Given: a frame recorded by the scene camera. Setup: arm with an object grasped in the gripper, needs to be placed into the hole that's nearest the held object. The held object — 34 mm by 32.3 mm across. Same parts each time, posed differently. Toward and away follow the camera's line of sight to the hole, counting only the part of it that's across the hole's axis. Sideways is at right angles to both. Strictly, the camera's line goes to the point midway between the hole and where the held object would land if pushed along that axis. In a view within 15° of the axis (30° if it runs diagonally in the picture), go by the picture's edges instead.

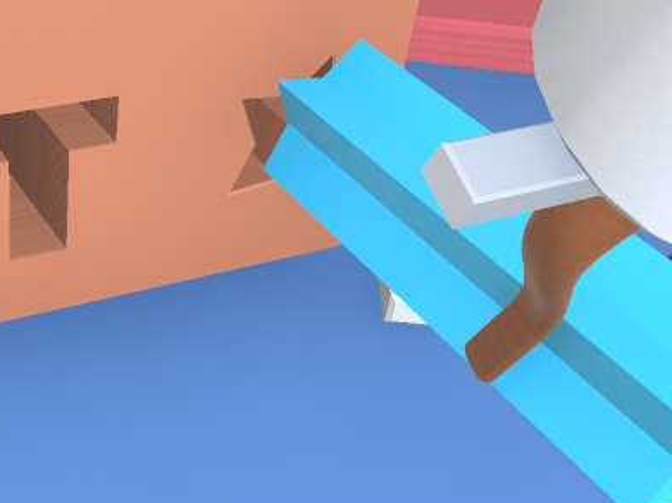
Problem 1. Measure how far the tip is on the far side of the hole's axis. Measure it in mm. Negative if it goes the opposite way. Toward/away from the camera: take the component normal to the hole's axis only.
-3.3
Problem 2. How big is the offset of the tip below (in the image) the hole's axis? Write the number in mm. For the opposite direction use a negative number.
-7.6
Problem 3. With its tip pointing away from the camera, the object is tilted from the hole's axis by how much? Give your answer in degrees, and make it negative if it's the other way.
0
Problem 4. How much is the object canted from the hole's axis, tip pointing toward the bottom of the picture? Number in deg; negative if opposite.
0
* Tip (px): (326, 115)
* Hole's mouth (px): (297, 137)

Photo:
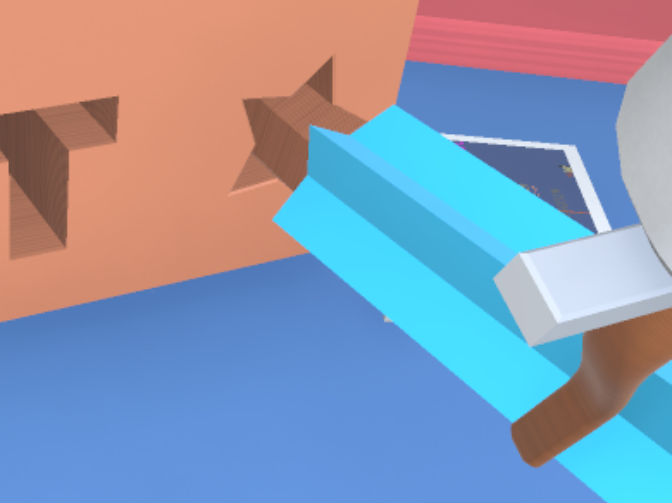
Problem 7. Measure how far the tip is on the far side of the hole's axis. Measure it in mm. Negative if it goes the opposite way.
-6.7
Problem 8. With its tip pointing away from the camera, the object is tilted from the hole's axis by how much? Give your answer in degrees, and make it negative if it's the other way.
-1
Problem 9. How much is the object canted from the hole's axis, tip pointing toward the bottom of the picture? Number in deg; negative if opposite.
3
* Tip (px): (342, 178)
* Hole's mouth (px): (297, 137)

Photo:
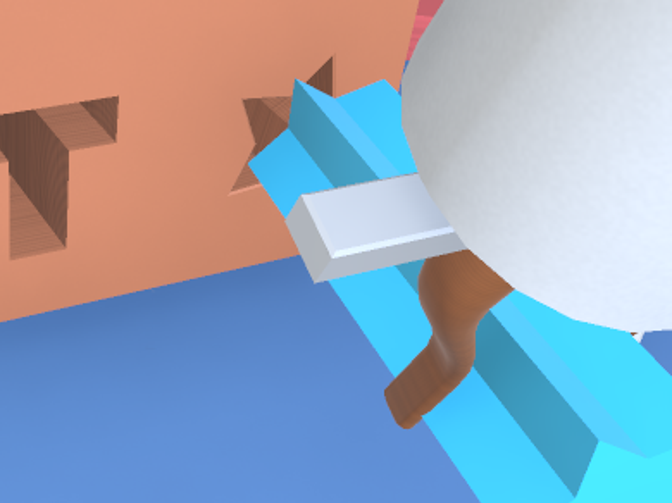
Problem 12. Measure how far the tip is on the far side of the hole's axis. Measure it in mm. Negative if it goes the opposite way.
-2.5
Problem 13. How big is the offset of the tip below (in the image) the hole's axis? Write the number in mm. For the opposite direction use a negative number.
-3.3
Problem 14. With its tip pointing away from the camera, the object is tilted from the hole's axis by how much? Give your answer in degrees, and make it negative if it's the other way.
8
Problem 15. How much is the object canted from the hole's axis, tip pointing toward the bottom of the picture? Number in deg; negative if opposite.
-6
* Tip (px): (323, 140)
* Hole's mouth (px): (297, 137)

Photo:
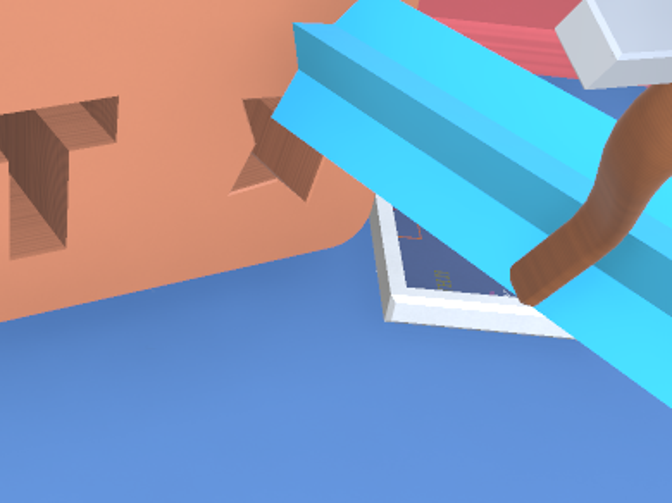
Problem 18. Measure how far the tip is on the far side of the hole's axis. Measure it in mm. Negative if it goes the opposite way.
-7.3
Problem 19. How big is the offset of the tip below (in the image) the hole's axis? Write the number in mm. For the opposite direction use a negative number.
-16.8
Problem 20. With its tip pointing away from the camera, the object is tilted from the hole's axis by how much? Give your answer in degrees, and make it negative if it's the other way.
-4
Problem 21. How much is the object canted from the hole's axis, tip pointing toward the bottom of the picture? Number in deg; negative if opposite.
4
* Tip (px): (333, 65)
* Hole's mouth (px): (297, 137)

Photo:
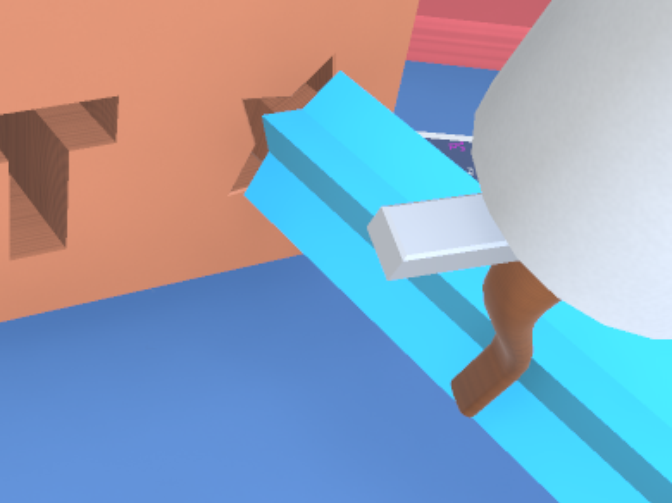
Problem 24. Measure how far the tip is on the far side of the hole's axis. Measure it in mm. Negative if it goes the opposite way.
-0.2
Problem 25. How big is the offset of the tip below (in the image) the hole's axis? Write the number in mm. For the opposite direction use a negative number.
-0.1
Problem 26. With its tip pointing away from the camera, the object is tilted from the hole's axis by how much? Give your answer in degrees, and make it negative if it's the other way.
-9
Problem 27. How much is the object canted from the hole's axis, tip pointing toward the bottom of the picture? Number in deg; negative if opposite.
0
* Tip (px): (303, 142)
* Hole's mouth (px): (297, 137)

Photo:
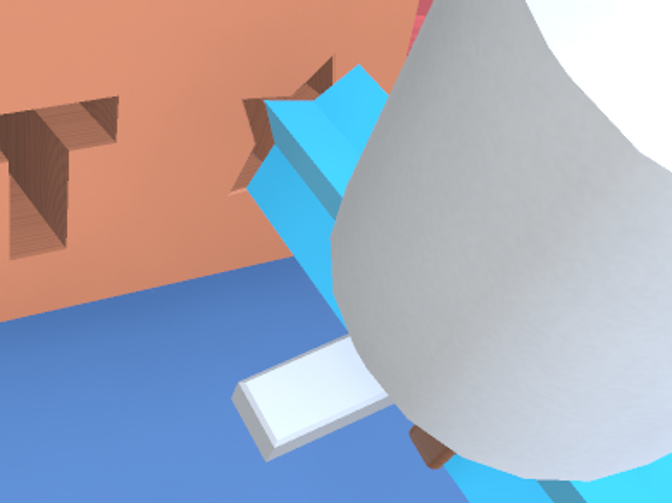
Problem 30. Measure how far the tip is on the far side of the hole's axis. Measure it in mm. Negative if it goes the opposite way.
-10.8
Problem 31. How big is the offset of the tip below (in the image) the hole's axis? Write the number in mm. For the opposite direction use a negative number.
-2.3
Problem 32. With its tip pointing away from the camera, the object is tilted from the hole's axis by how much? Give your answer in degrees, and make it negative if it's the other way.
2
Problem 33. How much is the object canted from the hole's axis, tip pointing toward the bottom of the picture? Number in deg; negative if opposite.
-6
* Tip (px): (316, 139)
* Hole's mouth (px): (297, 137)

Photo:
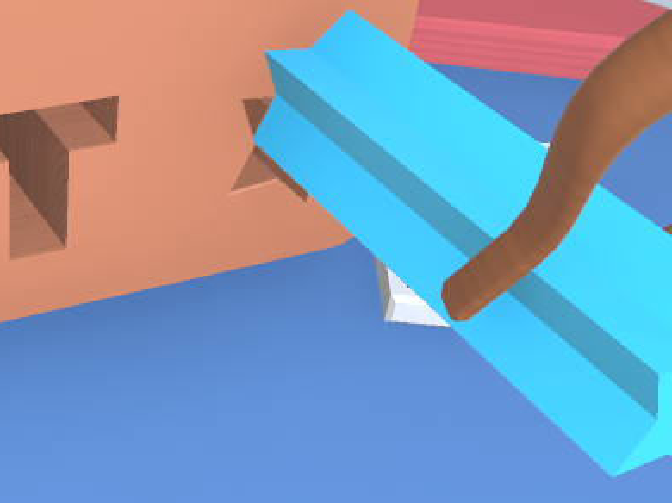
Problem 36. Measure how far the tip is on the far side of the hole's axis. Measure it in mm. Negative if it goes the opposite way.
-6.1
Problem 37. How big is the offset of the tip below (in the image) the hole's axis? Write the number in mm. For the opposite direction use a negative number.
-10.7
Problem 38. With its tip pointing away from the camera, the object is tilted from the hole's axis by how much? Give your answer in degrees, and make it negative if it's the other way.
0
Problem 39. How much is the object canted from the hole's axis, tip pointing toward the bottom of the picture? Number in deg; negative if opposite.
0
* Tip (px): (314, 86)
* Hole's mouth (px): (297, 137)

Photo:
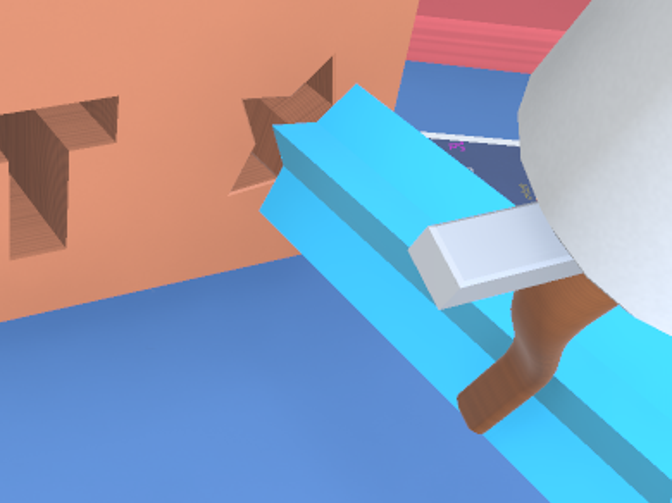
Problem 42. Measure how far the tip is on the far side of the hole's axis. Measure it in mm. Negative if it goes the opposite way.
0.0
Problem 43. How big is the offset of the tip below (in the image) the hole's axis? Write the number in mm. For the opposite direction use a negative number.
0.0
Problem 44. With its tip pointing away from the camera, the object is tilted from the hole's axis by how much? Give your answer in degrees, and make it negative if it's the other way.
0
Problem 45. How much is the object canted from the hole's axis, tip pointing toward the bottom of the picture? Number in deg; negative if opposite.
0
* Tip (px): (321, 158)
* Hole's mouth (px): (297, 137)
